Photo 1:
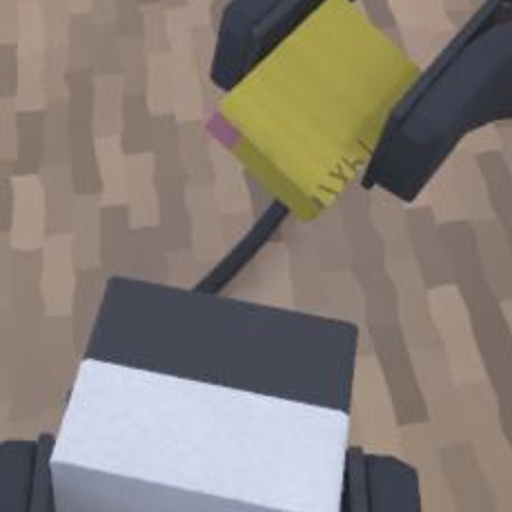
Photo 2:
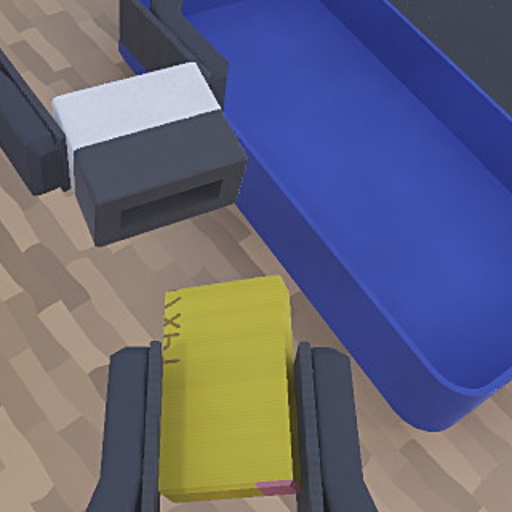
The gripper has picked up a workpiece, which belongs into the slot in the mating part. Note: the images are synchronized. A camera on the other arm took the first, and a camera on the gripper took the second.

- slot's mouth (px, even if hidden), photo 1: (227, 337)
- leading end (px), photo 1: (261, 166)
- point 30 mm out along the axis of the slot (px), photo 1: (264, 159)
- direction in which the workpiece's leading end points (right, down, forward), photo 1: [-0.59, 0.57, -0.58]
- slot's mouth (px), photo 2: (171, 204)
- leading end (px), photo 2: (227, 289)
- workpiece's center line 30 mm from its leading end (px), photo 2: (229, 493)
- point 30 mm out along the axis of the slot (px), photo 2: (243, 356)
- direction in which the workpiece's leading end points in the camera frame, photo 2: [0.00, -0.78, 0.62]
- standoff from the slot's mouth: 21 mm
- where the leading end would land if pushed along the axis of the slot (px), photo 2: (175, 181)
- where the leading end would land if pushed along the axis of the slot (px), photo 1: (233, 299)

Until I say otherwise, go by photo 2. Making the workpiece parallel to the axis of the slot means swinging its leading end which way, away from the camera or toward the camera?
toward

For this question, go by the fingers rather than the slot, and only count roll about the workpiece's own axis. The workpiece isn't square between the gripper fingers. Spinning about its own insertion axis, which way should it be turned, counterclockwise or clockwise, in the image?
clockwise

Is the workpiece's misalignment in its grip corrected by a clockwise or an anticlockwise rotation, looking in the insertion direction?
Clockwise

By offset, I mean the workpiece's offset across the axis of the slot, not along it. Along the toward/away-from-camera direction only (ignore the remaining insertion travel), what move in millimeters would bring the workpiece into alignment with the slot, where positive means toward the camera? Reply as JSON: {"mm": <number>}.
{"mm": -7}

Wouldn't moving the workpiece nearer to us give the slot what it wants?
No

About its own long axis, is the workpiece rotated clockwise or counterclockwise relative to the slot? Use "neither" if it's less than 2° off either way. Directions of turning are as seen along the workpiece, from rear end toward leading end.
counterclockwise

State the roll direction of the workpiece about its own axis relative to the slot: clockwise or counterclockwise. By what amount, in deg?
counterclockwise, 24°

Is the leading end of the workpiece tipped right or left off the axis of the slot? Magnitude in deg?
right, 23°

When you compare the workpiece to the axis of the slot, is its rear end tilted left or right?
left
